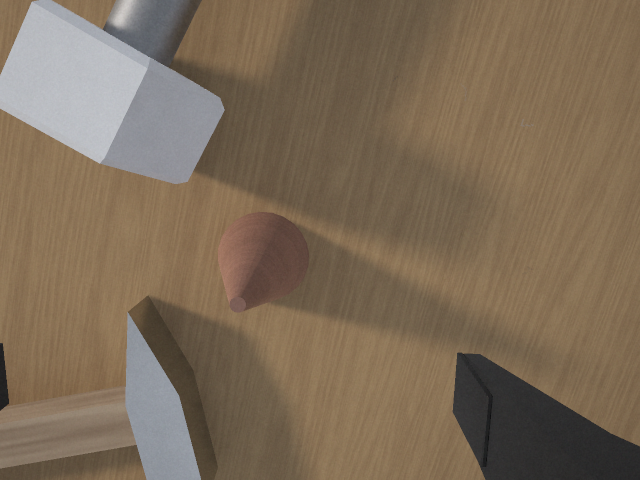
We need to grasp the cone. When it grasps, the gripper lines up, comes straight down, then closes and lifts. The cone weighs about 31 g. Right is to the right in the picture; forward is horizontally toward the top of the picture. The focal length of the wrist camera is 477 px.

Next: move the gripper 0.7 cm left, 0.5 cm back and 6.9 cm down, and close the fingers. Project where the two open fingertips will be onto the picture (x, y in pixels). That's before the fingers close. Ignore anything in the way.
[113, 298] and [380, 303]

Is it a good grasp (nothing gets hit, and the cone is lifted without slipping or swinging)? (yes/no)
yes
